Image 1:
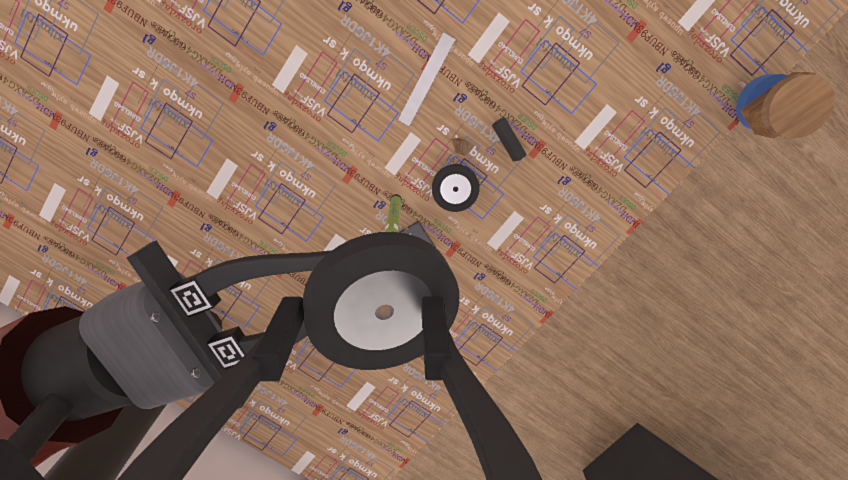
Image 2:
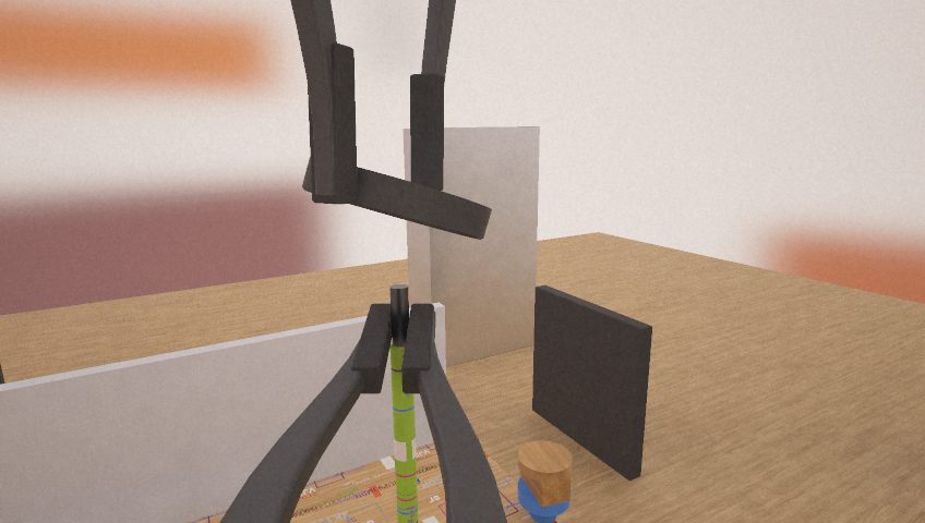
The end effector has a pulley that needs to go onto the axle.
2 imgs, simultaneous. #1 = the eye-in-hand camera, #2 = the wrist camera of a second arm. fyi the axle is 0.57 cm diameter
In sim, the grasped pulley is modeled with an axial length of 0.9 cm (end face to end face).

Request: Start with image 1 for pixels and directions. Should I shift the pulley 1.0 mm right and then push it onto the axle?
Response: No. Tilt the pulley's back end 15° left and 10° towards the camera, pivoting on its leading end. Then make that move, and guide it straight on.
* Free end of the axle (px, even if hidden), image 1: (385, 272)
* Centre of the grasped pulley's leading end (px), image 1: (379, 295)
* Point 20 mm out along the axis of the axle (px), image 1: (382, 293)
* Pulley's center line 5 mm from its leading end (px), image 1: (382, 304)
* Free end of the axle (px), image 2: (399, 286)
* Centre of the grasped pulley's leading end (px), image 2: (394, 215)
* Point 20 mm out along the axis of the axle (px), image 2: (396, 221)
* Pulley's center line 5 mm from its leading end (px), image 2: (398, 198)
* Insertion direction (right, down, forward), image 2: [0.02, 0.98, 0.20]
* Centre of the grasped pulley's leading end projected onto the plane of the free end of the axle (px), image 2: (396, 287)
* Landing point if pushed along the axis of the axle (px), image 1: (383, 272)
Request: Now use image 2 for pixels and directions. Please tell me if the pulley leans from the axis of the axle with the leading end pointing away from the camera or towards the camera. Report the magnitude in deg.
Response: Towards, 6°
